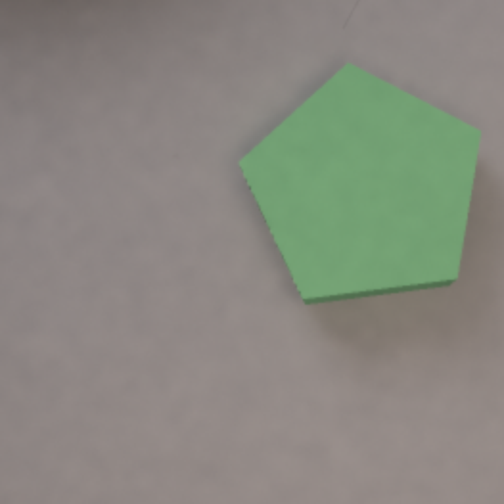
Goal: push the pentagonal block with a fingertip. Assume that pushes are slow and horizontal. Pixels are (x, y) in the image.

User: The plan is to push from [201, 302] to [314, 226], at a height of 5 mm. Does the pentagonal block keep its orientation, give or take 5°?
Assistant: Yes
